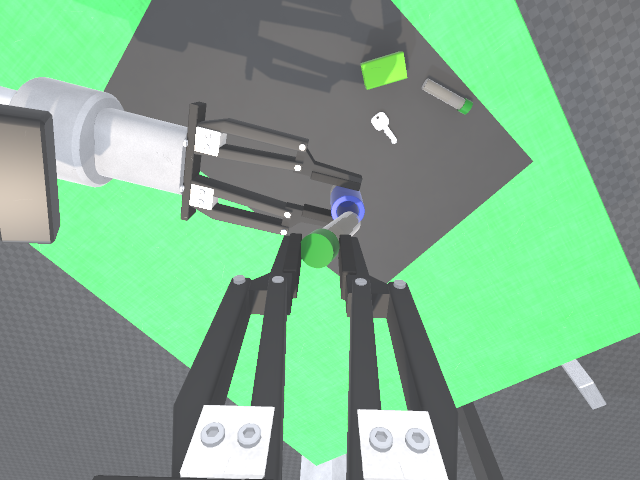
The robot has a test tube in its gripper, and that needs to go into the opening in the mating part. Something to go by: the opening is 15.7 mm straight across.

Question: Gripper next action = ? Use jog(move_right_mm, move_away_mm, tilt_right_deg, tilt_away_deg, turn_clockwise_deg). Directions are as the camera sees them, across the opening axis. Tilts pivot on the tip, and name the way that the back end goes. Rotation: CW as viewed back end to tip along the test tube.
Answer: jog(-0.3, 1.9, 16, 13, 0)

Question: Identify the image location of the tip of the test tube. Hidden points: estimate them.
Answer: (350, 222)

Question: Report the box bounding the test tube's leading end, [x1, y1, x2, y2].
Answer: [340, 212, 359, 231]

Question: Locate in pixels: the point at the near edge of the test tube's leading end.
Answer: (349, 212)

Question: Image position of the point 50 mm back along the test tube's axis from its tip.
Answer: (327, 241)

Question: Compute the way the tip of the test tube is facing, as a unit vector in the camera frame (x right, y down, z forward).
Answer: [0.32, -0.25, 0.91]

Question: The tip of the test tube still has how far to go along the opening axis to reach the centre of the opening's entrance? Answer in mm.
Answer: 24 mm

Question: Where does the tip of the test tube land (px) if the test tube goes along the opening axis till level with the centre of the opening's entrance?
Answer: (348, 209)

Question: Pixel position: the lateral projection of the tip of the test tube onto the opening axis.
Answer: (350, 224)
